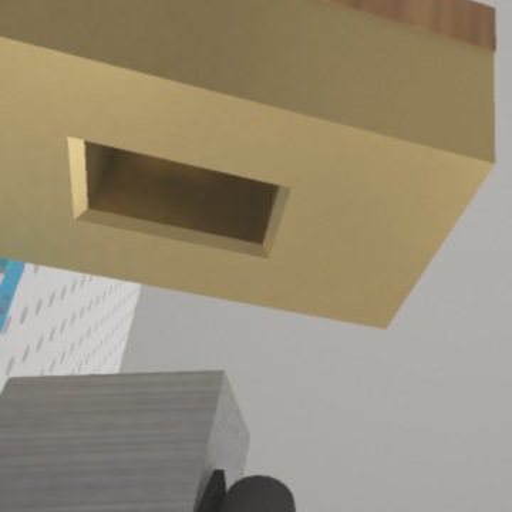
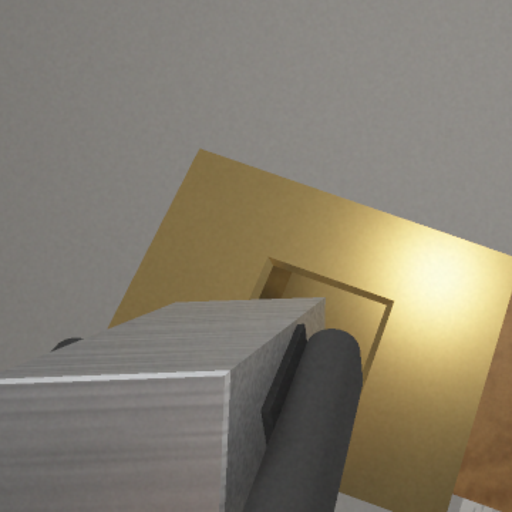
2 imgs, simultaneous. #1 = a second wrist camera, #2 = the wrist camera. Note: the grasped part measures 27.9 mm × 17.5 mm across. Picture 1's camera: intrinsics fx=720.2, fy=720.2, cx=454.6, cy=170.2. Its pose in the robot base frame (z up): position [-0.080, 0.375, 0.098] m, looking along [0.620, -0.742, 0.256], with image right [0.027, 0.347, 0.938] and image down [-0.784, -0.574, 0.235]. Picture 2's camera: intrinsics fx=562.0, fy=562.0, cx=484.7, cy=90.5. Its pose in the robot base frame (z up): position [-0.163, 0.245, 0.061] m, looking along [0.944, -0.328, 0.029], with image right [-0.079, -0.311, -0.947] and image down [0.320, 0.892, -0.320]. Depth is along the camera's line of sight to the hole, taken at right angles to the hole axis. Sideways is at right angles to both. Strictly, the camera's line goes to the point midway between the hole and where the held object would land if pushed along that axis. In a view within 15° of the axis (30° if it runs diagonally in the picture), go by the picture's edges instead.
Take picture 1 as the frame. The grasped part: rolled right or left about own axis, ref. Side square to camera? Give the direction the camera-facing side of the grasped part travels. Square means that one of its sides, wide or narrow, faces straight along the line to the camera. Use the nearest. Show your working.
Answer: Across its leading end, its midline runs from (39, 409) to (235, 402)
Square to the camera, that would run from (31, 387) to (235, 423)
So it's rolled about 25° left
=> left
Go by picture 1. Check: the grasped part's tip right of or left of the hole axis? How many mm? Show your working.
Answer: Leading end at (137, 406), hole at (178, 204)
Gap along the axis ≈ 35.1 mm
Pushed straight in, it lands at (200, 201)
Its miss has a component of 19.5 px right
Scale that way ≈ 6.23 px/mm
Offset = 19.5 / 6.23 = 3.1 mm
=> 3.1 mm right
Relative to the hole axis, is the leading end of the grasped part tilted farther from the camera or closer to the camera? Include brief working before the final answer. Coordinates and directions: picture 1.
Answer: Leading end at (137, 406)
10 mm back along its center line: (115, 477)
If it were straight, that would be at (114, 481)
The difference has a component of 3.4 px closer to the camera
At about 2.08 px/mm, that's 3.4 / 2.08 = 1.6 mm
Its tail end leans asin(1.6 / 10) = 9° that way, so its leading end points farther from the camera
=> farther
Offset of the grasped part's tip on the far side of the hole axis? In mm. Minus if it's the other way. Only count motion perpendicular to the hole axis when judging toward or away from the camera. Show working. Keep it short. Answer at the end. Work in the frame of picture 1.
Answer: Picture 1: leading end at (137, 406), hole at (178, 204)
Picture 2: leading end at (249, 348), hole at (311, 326)
Let g be the gap along the axis, d the offset away from picture 1's camera, and s the offset to the right in picture 1
s ≈ 3.1 mm
In picture 1 it looks 28.2 mm out along the axis: 0.84 g + 0.54 d - 0.01 s = 28.2
In picture 2 it looks 11.3 mm out along the axis: 0.21 g - 0.68 d + 0.7 s = 11.3
Solving: g = 35.2 mm, d = -2.5 mm
=> -2.5
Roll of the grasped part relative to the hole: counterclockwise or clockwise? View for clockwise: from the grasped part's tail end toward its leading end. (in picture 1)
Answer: counterclockwise
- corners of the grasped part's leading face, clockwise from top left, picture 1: (14, 376), (222, 370), (247, 432), (61, 438)
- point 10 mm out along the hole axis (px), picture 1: (162, 254)
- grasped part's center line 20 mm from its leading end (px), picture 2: (197, 387)
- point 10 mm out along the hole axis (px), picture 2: (302, 330)
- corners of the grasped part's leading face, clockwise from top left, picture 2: (178, 304), (323, 299), (322, 393), (173, 399)
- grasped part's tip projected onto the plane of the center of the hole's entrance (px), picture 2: (295, 331)
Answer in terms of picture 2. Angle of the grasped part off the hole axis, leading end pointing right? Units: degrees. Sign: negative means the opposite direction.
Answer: 3
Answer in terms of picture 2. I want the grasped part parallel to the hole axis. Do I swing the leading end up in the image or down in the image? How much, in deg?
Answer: 9° down
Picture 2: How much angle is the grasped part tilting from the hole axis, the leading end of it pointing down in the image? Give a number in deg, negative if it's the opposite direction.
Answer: -9
